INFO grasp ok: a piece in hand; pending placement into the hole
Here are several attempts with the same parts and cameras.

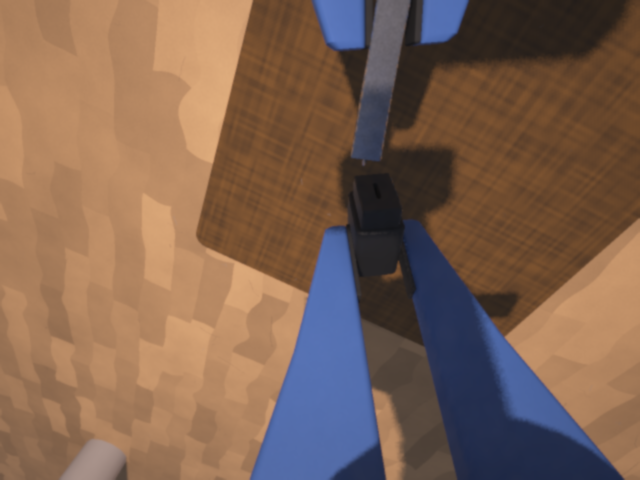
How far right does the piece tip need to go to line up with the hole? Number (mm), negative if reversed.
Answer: 3.8
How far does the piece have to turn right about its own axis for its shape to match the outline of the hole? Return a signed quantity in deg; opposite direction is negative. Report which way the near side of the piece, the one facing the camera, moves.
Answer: 13.4
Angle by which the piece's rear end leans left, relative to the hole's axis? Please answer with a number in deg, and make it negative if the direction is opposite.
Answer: -5.1
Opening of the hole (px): (377, 190)
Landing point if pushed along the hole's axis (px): (362, 190)
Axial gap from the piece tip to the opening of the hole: 9.9 mm

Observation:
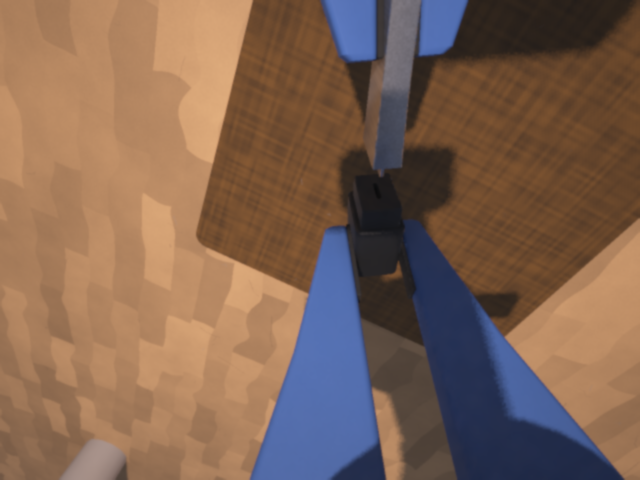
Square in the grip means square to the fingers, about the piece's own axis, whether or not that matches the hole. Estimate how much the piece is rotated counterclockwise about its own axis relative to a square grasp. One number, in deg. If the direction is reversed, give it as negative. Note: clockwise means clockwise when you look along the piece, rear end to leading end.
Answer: -1.1
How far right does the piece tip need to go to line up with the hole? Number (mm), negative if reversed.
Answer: 0.0
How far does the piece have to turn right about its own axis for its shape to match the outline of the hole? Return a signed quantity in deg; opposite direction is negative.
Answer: 0.0
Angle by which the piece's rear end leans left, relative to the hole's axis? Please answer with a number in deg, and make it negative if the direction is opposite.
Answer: -0.3
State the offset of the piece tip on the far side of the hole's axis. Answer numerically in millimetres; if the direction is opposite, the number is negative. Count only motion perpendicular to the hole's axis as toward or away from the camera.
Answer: -0.1
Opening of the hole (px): (377, 190)
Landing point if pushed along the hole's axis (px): (377, 191)
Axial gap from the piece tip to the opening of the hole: 6.6 mm

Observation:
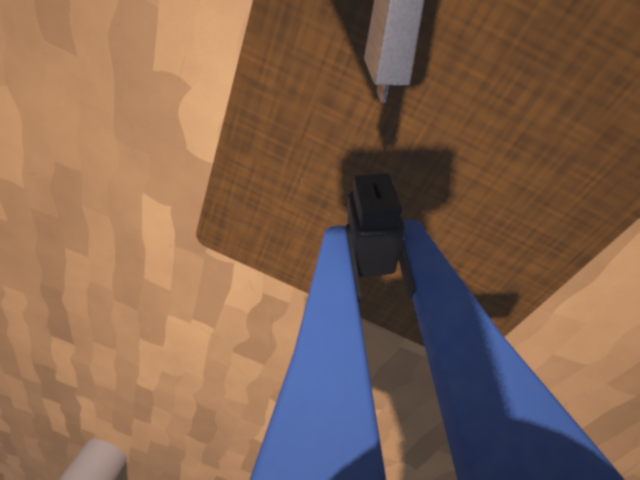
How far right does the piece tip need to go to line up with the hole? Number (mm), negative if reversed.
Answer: 1.2
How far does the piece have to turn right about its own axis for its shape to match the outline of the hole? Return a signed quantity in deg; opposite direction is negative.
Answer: 1.4
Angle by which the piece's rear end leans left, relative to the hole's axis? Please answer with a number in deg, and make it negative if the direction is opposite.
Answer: -4.5
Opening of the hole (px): (377, 190)
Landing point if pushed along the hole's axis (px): (372, 190)
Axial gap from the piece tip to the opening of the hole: 24.6 mm

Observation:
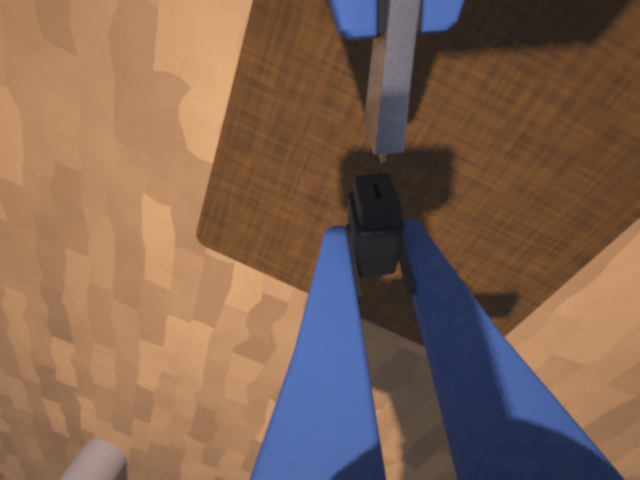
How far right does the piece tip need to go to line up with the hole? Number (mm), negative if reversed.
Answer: 0.0
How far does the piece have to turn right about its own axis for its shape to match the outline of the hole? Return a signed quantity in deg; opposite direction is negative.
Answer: 0.0
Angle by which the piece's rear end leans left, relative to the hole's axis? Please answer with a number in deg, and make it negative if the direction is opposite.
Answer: 0.0
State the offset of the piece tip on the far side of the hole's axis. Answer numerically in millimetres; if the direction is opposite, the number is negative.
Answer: 0.0
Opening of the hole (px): (377, 190)
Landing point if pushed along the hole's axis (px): (377, 190)
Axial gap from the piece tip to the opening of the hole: 10.3 mm

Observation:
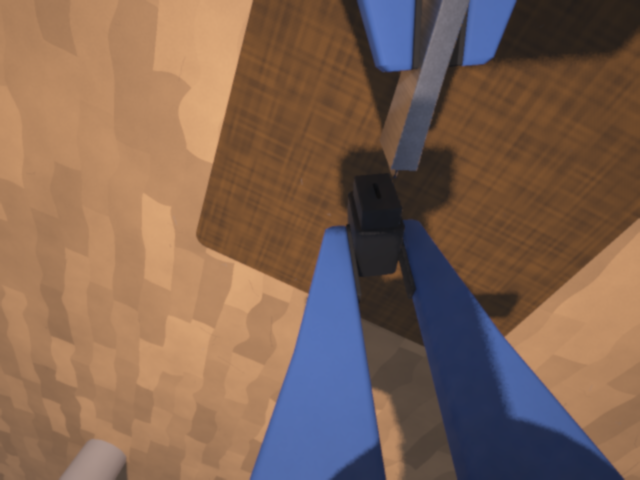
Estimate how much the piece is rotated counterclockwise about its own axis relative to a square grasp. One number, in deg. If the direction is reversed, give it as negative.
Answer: 0.0
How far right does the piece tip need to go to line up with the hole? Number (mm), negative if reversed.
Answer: -3.2
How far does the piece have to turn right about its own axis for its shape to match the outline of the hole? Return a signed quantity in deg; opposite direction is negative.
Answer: -0.1
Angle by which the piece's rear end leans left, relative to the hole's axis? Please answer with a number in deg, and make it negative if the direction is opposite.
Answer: -7.7
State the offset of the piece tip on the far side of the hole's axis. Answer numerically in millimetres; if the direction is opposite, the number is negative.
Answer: 4.5
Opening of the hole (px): (377, 190)
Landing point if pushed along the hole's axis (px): (390, 181)
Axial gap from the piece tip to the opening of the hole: 3.2 mm

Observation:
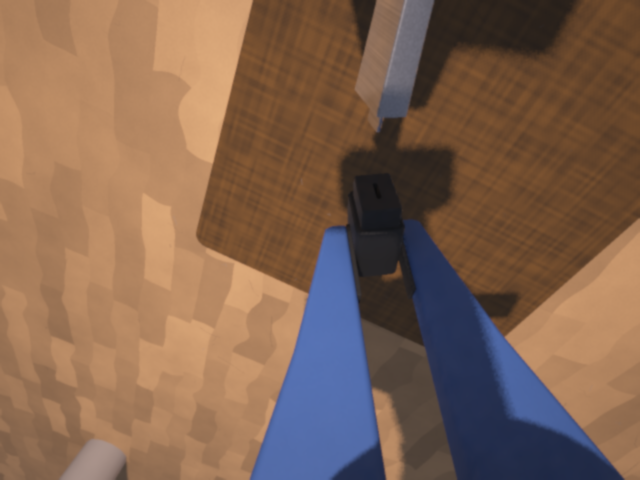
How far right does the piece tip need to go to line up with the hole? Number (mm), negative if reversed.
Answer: 2.2
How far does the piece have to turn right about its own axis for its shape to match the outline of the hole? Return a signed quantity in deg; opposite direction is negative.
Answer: -10.2
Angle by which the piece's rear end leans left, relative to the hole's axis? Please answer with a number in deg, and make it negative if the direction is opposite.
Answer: -8.6
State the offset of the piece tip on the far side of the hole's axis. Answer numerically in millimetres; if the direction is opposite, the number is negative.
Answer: -1.0
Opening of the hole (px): (377, 190)
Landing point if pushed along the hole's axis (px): (368, 192)
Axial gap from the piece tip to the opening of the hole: 18.6 mm
